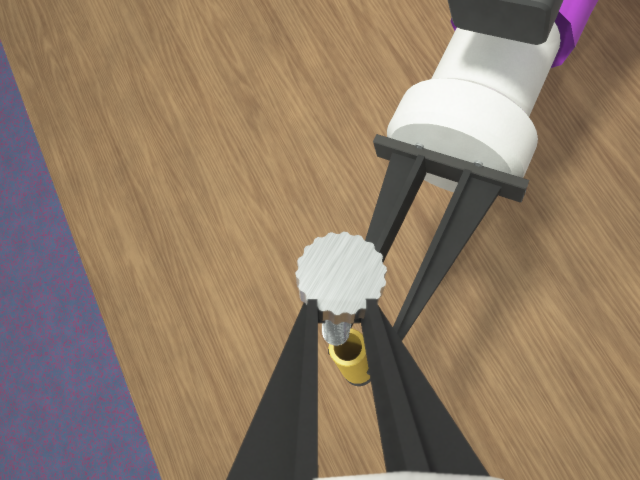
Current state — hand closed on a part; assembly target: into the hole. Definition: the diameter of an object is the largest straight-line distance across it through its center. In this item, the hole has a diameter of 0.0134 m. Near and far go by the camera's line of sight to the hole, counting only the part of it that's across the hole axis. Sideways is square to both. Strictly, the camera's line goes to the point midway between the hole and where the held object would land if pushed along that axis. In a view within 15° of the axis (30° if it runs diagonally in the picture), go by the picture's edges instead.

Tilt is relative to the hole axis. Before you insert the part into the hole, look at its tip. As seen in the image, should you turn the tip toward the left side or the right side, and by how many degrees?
The right side, 9 degrees
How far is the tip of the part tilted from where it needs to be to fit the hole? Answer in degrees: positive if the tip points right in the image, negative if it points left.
-9°
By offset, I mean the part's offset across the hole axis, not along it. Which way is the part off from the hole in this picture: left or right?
left
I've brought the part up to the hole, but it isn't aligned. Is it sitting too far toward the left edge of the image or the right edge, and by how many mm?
The left edge, 1.9 mm
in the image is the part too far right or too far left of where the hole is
too far left
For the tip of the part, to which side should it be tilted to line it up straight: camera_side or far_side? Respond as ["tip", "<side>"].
["tip", "camera_side"]
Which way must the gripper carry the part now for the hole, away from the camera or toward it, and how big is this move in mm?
Toward the camera, 2.5 mm.
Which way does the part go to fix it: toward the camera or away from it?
Toward the camera, 2.5 mm.
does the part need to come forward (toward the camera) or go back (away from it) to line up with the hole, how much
forward, 2.5 mm
